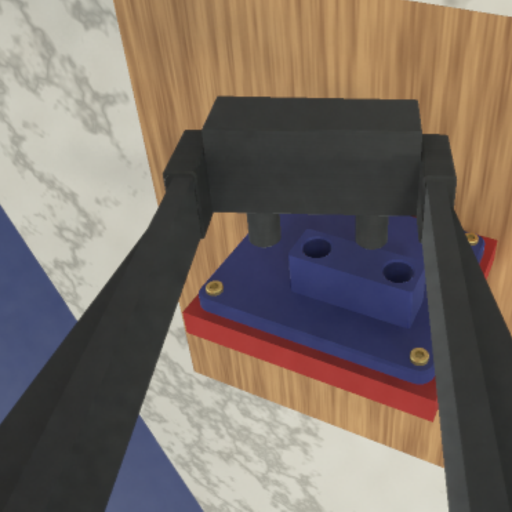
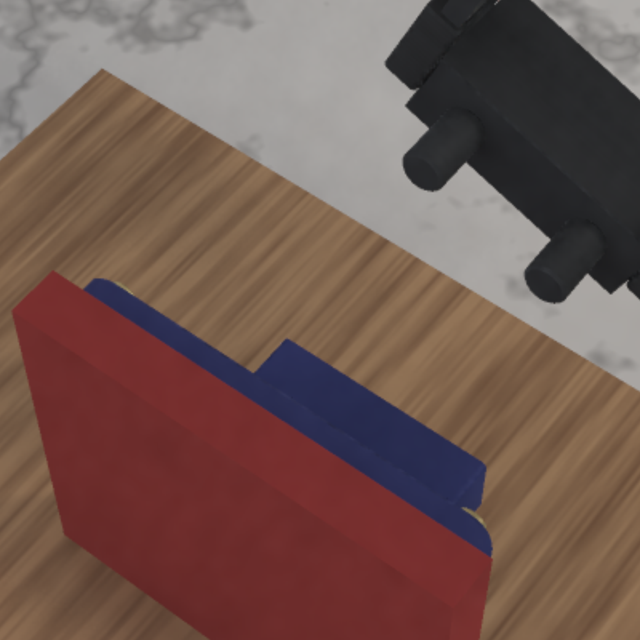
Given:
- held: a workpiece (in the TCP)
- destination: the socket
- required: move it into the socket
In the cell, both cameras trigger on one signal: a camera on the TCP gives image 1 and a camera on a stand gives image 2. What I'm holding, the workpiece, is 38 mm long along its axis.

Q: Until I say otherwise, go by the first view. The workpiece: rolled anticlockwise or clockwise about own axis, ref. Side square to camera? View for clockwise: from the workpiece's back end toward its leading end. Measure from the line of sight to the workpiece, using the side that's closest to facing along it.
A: clockwise
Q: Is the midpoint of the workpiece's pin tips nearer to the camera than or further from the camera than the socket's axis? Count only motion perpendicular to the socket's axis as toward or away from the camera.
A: nearer
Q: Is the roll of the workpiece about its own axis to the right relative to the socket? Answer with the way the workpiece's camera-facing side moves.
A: yes
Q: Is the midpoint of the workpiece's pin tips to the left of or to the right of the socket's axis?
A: left
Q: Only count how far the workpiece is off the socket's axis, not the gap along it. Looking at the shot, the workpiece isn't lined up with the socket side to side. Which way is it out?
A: Left
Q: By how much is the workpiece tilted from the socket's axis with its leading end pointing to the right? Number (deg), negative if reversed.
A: 0
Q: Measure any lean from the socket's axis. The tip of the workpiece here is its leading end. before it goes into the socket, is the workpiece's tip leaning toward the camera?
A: yes
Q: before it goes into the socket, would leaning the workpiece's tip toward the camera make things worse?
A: yes
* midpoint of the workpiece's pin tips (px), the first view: [318, 240]
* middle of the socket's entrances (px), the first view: [356, 258]
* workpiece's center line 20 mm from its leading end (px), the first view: [316, 176]
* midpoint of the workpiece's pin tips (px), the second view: [482, 229]
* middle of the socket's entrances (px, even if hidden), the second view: [382, 421]
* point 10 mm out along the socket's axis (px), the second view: [415, 382]
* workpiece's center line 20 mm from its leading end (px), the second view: [544, 160]
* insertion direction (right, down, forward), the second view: [-0.61, 0.66, -0.44]
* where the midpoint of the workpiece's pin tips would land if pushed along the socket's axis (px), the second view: [384, 338]
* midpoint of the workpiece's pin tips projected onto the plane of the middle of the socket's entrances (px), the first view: [321, 312]
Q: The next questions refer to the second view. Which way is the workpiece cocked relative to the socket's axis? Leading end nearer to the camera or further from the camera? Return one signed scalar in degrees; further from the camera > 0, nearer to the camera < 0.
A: -3
